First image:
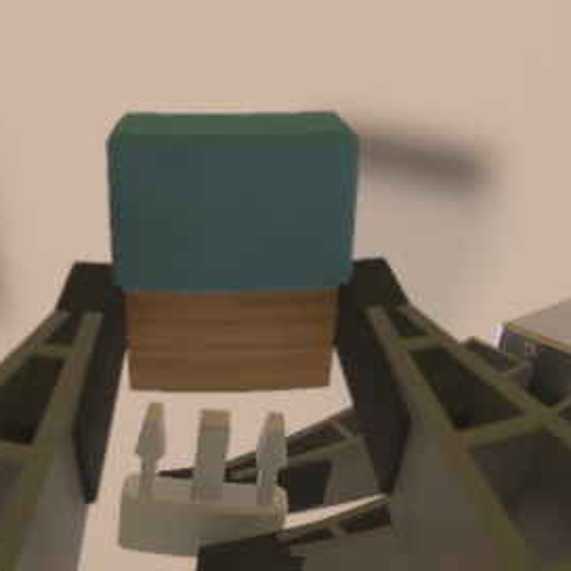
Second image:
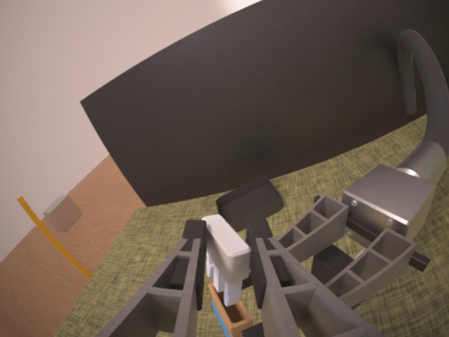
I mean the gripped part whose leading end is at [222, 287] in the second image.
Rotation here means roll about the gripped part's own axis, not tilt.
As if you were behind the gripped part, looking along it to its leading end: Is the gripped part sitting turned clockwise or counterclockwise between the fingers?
counterclockwise

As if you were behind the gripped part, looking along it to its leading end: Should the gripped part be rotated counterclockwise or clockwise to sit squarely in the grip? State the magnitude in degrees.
clockwise, 22 deg

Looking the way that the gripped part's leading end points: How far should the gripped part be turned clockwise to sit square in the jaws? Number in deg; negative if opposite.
22

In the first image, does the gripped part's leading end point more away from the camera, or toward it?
toward
